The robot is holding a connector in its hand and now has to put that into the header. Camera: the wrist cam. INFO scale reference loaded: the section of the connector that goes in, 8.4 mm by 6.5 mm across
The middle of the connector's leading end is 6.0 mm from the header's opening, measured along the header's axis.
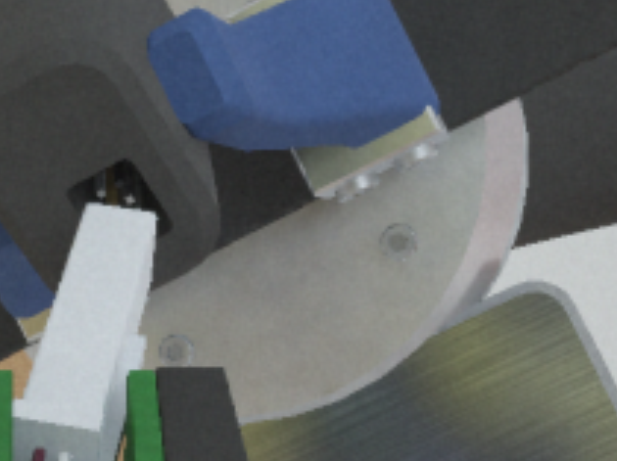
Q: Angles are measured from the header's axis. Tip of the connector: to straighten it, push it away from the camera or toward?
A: Away
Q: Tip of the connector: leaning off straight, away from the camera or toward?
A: Toward
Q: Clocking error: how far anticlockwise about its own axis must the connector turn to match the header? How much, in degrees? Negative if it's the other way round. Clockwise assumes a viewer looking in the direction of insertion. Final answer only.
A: 34
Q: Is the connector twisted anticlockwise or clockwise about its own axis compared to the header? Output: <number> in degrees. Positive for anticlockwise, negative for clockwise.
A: -34
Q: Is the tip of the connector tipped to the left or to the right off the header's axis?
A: right
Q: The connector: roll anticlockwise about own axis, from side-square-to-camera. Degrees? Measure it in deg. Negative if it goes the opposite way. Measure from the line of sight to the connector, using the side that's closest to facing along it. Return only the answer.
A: 10
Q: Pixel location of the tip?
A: (118, 243)
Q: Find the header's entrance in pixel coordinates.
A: (120, 210)
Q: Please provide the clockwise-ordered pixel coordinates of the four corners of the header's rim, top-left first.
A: (62, 191), (128, 155), (176, 228), (111, 262)
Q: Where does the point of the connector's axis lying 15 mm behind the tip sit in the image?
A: (87, 347)
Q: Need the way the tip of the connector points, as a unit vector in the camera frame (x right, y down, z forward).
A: [0.21, -0.65, 0.73]
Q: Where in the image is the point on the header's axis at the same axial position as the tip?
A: (122, 242)
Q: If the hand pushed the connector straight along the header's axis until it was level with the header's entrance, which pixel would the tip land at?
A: (116, 211)
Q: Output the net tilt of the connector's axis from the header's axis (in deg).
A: 13
